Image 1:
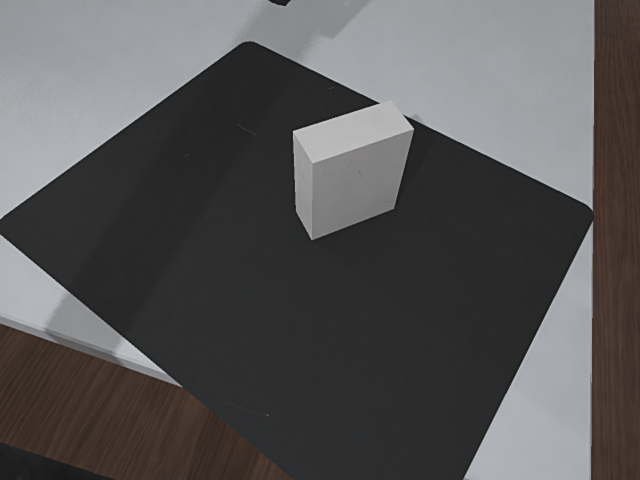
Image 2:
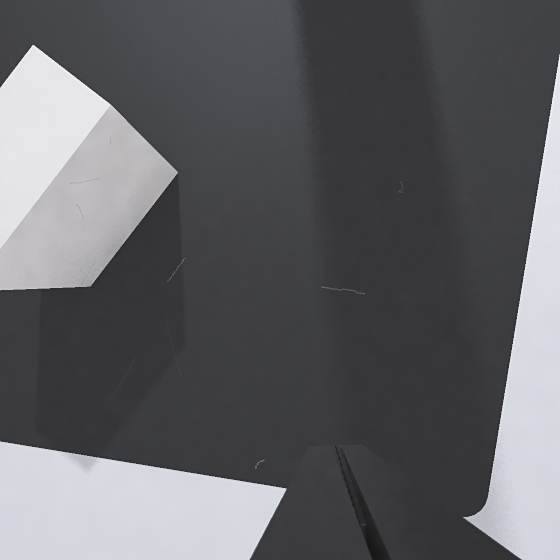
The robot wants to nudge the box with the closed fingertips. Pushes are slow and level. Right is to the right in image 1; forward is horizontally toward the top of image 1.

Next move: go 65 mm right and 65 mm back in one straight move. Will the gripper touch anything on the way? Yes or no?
No
